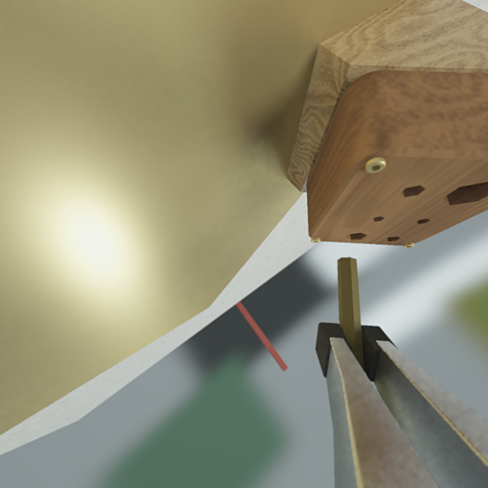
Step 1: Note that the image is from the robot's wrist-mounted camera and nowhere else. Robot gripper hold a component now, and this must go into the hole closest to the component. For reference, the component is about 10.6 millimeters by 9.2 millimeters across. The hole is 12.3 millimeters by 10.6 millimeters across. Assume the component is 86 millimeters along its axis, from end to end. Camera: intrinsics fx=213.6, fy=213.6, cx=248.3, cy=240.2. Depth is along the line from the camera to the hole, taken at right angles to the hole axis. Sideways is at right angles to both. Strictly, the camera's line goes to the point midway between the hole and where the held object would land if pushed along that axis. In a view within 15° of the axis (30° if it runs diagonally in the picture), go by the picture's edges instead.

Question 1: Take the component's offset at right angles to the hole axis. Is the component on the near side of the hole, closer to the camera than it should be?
Yes
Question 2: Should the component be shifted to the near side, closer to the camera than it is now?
No
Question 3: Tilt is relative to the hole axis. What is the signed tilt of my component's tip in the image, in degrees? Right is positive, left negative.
3°
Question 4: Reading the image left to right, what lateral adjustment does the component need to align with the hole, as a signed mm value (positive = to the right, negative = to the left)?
+6.0 mm
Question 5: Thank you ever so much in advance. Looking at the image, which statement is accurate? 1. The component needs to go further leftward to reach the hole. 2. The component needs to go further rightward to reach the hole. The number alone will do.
2
